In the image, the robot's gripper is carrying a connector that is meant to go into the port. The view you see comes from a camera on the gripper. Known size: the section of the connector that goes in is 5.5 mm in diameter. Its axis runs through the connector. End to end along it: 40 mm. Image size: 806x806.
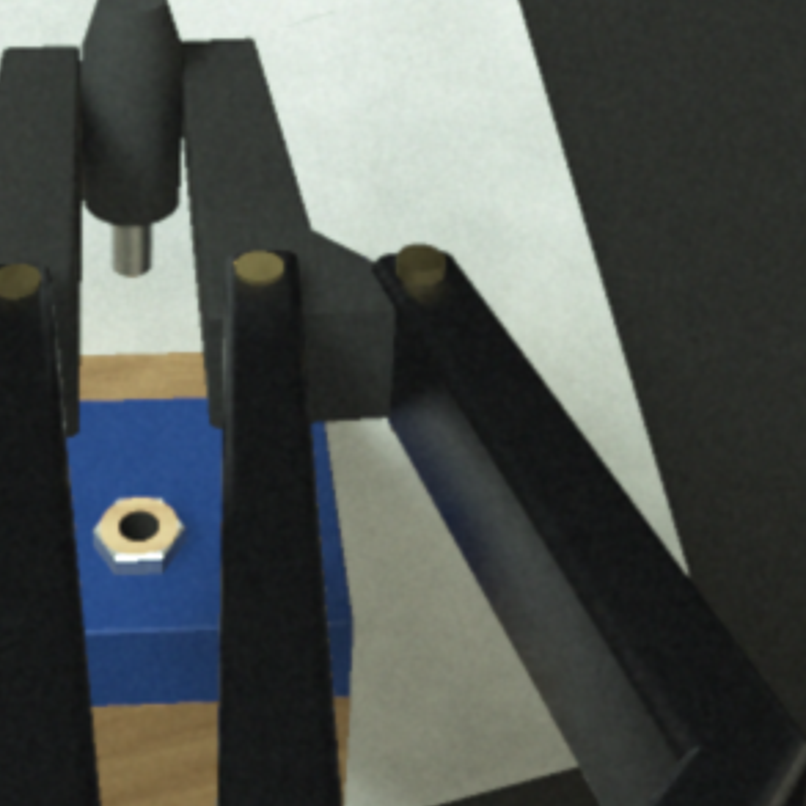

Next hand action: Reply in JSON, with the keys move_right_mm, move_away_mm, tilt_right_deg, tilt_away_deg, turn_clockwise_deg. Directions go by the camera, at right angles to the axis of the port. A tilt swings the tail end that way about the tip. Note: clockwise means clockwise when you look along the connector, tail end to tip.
{"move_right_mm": 0.0, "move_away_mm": 0.0, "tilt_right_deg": -1, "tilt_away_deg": 2, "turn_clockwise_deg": 0}
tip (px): [131, 268]
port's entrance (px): [139, 526]
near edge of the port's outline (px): [139, 542]
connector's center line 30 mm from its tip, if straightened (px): [125, 63]
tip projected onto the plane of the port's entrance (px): [139, 526]
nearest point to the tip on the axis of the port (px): [131, 268]
